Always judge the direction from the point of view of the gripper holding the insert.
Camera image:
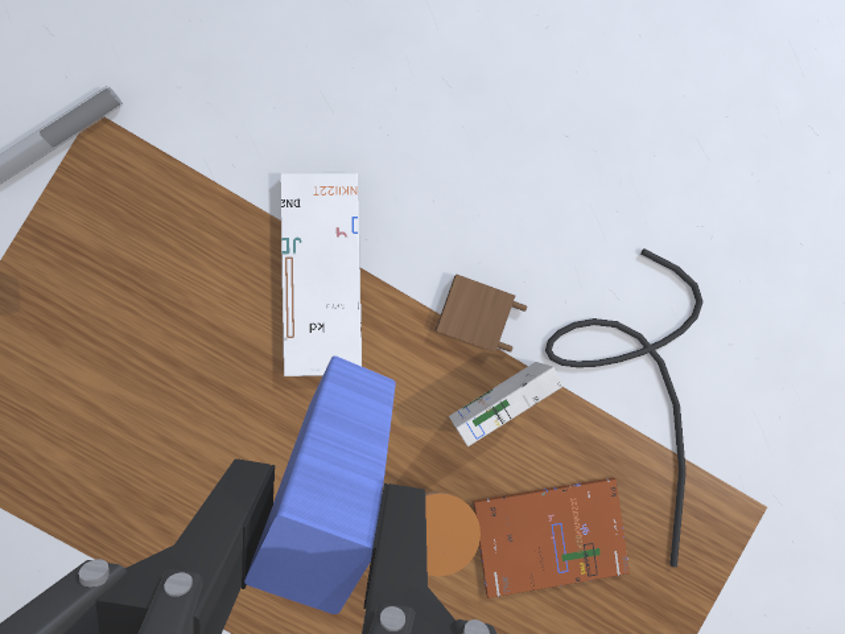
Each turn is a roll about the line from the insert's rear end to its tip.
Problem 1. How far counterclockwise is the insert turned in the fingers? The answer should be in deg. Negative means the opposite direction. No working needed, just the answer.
-16.9
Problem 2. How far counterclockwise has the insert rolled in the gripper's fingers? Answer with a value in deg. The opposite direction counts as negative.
-16.9
